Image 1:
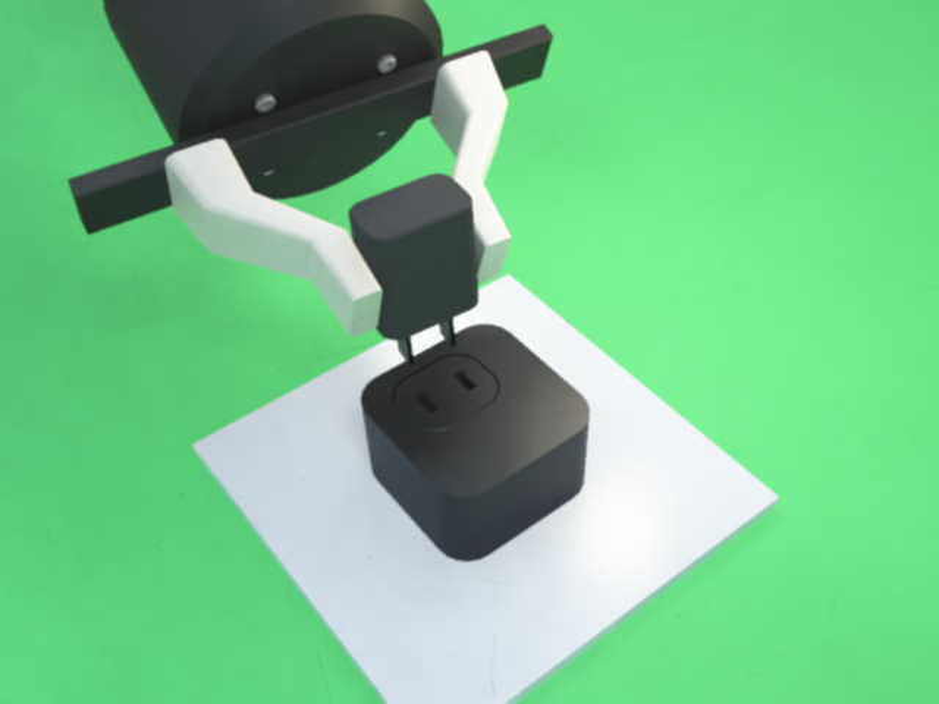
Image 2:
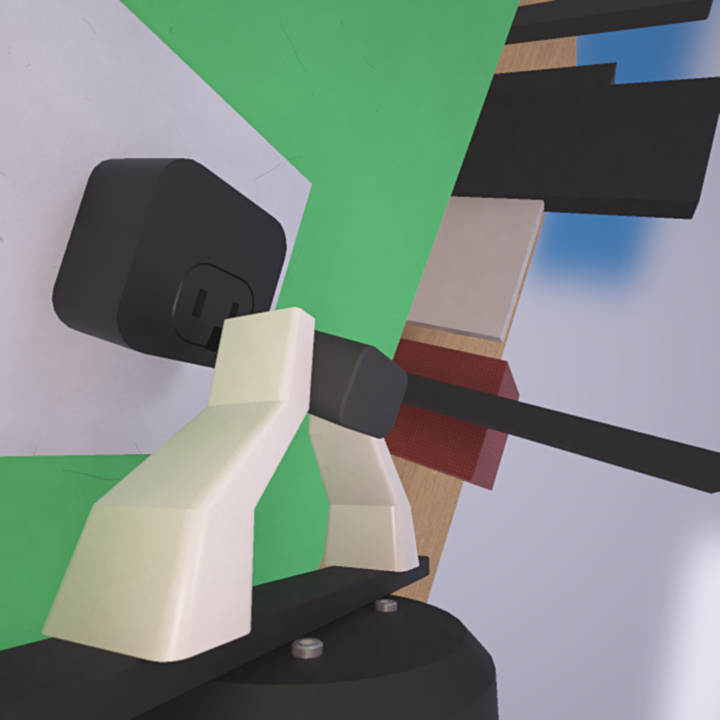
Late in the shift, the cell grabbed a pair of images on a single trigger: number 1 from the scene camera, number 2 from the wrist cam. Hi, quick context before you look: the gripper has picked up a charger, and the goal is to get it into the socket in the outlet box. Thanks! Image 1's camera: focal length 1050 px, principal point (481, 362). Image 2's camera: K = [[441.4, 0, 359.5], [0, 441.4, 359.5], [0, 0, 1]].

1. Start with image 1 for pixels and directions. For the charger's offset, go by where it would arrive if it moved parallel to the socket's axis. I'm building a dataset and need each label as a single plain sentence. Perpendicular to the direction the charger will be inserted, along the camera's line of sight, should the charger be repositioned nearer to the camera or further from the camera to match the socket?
It should be repositioned nearer to the camera.

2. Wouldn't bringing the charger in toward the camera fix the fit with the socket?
Yes
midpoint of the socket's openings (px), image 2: (217, 309)
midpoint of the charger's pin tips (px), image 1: (427, 349)
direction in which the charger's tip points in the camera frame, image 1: [0.05, 0.71, 0.70]
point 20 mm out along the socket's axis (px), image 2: (270, 322)
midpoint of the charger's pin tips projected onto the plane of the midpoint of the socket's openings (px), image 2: (205, 339)

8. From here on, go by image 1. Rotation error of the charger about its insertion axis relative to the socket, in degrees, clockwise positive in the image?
+7

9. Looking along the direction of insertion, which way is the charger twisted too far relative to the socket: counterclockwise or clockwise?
clockwise
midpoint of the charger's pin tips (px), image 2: (227, 345)
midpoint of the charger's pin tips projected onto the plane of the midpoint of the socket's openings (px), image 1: (429, 371)
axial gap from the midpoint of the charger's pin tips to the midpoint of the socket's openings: 9 mm
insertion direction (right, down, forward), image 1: [0.02, 0.69, 0.72]

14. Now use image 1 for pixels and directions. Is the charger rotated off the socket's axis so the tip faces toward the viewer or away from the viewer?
toward

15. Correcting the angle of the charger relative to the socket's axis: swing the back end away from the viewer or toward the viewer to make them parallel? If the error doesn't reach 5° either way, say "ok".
ok
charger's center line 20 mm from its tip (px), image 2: (283, 364)
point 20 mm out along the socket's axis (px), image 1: (442, 338)
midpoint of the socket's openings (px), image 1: (445, 391)
